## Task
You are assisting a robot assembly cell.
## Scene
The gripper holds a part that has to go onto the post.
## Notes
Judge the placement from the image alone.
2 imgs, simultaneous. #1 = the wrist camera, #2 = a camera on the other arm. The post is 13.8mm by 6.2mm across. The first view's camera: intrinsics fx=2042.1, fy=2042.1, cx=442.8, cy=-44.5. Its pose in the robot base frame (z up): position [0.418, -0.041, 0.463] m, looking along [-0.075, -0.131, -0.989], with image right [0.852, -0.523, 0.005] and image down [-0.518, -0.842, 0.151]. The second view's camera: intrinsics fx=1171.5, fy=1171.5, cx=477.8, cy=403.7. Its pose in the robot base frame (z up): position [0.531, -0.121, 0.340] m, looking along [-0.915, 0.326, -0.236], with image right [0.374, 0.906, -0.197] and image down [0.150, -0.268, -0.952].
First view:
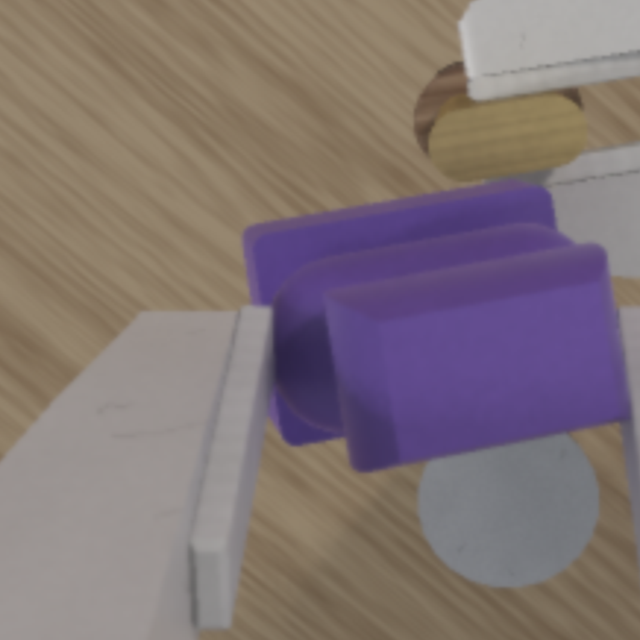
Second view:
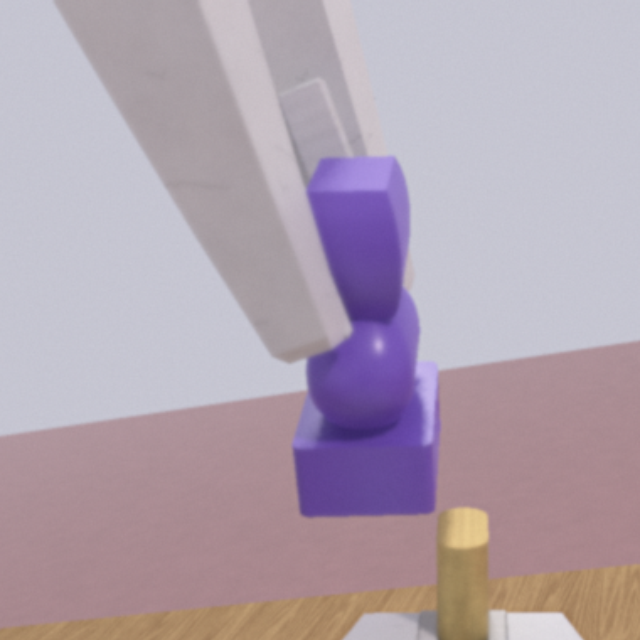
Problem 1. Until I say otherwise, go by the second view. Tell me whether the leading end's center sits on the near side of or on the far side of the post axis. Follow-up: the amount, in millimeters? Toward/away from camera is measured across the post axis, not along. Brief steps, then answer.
Leading end at (374, 468), post at (462, 527)
Gap along the axis ≈ 3.9 mm
Pushed straight on, it lands at (375, 496)
Its miss has a component of 32.1 px to the far side
Scale that way ≈ 2.7 px/mm
Offset = 32.1 / 2.7 = 11.9 mm
=> far side, 11.9 mm
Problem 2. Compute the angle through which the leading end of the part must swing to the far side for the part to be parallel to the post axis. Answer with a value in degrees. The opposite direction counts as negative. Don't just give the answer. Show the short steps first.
If it were straight, the part would be seen about 72° from end-on
It's seen about 61° from end-on
Its rear end leans 72 - 61 = 11° to the near side, so its leading end points to the far side
=> -11
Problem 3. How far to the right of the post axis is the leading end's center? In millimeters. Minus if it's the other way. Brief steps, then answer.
Leading end at (374, 468), post at (462, 527)
Gap along the axis ≈ 3.9 mm
Pushed straight on, it lands at (375, 496)
Its miss has a component of 86.6 px left
Scale that way ≈ 7.85 px/mm
Offset = 86.6 / 7.85 = 11.0 mm
=> -11.0
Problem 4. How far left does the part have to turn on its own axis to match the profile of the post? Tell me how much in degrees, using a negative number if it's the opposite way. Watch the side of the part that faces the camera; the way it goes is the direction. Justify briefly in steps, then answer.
Across its leading end, its midline runs from (311, 469) to (438, 466)
Matched to the post, that would run from (311, 470) to (438, 466)
So it's rolled about 0°
=> 0
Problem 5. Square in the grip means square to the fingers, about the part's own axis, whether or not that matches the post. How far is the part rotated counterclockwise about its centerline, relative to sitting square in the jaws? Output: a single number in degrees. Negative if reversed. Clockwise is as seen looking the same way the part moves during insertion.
9
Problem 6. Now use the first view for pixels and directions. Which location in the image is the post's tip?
(508, 138)
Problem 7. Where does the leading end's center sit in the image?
(398, 300)
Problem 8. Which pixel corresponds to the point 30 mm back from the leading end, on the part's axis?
(471, 350)
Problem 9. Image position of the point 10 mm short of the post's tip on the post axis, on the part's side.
(510, 144)
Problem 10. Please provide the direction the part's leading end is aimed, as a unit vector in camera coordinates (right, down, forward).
[-0.19, 0.05, 0.98]
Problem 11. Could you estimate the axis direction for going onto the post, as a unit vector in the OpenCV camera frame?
[0.01, 0.04, 1.00]
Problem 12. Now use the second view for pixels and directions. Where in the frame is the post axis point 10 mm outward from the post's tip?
(462, 449)
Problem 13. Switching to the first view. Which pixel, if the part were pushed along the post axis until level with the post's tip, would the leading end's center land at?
(399, 294)
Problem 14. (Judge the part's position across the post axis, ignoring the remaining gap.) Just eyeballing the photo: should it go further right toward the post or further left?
It should go further right.
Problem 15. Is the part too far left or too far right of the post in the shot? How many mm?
Left, 9.3 mm
